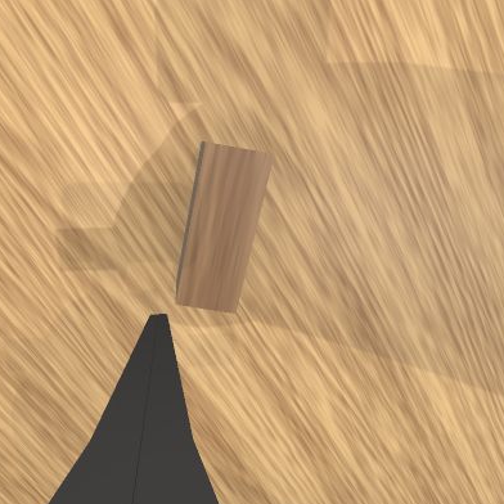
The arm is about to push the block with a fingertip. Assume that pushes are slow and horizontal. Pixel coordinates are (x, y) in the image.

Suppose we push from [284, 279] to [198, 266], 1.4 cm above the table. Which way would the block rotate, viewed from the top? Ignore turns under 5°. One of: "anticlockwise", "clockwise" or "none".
clockwise
